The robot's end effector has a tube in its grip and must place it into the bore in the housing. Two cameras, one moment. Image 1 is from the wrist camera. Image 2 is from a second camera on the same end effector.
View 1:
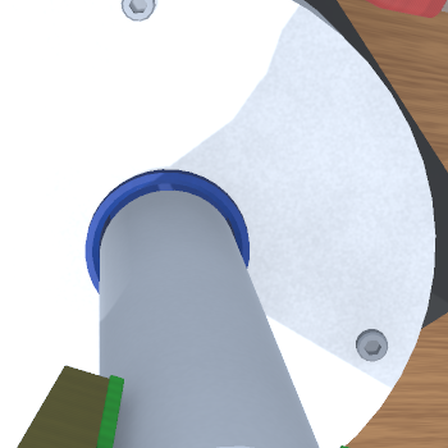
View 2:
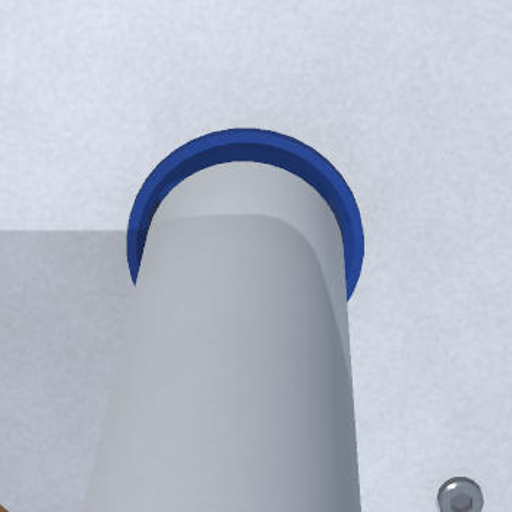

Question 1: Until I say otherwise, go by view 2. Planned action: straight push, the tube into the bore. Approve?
Not yet. Tilt the tube's rear end 2° to the right and 4° nearer to the camera, pivoting on its tip. Then guide it straight in.
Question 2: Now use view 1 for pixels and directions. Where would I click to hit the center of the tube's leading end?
(168, 256)
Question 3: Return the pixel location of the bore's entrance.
(167, 251)
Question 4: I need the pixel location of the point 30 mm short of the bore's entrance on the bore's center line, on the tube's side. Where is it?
(165, 325)
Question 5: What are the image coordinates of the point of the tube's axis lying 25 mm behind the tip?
(178, 310)
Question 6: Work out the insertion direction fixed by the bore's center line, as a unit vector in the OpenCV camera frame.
[-0.04, -0.18, 0.98]
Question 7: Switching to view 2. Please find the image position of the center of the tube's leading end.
(244, 253)
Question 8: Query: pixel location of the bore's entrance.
(245, 247)
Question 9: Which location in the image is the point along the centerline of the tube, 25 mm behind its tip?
(236, 353)
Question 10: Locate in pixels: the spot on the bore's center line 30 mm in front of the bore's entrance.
(246, 348)
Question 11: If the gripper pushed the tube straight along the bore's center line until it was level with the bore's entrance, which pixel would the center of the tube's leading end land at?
(244, 247)
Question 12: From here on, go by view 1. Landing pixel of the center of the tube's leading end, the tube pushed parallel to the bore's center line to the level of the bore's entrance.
(168, 251)
